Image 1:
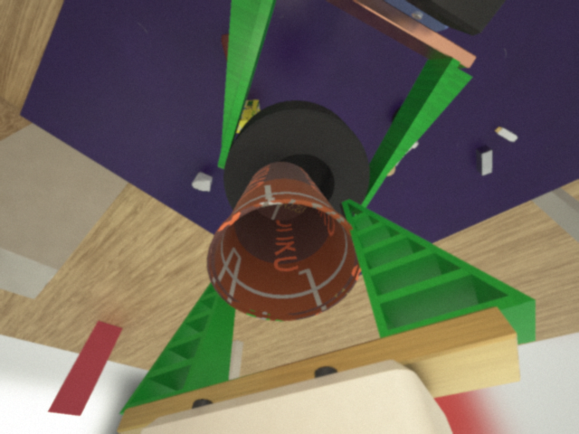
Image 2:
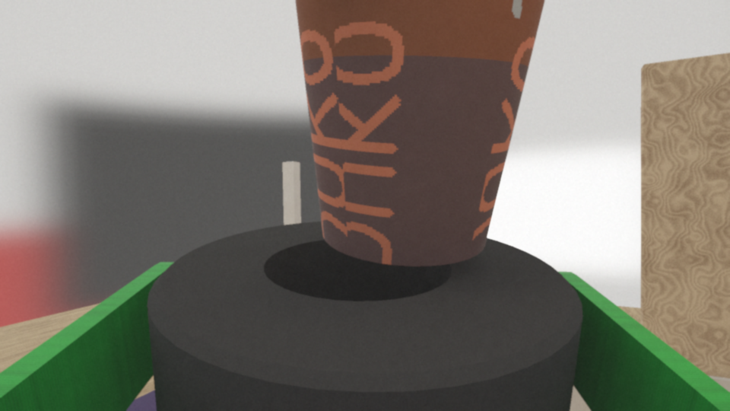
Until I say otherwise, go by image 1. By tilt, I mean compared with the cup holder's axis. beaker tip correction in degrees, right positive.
2

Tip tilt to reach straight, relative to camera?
4° toward the camera.

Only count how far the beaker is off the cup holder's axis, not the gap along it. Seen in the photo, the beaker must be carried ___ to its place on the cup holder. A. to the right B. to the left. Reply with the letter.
A
